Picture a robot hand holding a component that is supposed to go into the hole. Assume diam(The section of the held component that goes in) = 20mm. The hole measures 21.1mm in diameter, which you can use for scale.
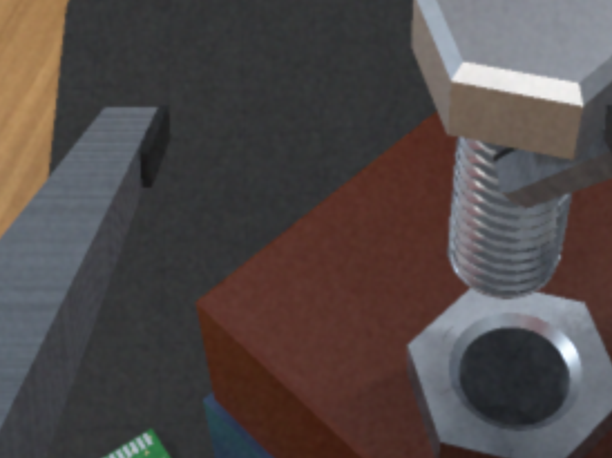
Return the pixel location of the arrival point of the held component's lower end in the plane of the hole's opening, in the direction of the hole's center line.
[492, 327]
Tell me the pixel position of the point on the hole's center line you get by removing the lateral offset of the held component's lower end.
[527, 298]
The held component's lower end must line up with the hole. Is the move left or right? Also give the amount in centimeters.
Right, 0.5 cm
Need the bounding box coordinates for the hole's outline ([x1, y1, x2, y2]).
[459, 322, 571, 420]
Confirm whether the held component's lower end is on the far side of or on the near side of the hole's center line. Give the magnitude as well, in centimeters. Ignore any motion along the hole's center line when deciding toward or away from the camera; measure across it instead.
Far side, 0.8 cm
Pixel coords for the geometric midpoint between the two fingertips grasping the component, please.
[495, 121]
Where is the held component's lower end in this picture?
[502, 254]
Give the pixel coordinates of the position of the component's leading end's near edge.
[496, 297]
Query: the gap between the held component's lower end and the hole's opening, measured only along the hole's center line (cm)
2.5 cm
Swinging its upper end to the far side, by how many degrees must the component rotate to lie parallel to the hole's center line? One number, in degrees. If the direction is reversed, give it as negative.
0.0
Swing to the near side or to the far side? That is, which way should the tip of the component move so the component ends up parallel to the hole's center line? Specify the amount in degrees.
0.0 deg
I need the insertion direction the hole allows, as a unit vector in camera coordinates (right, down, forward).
[0.02, 0.65, 0.76]
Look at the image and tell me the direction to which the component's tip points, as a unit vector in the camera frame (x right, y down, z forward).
[0.02, 0.65, 0.76]
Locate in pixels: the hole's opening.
[515, 369]
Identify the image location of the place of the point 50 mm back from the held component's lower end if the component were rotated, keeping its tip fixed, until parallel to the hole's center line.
[529, 64]
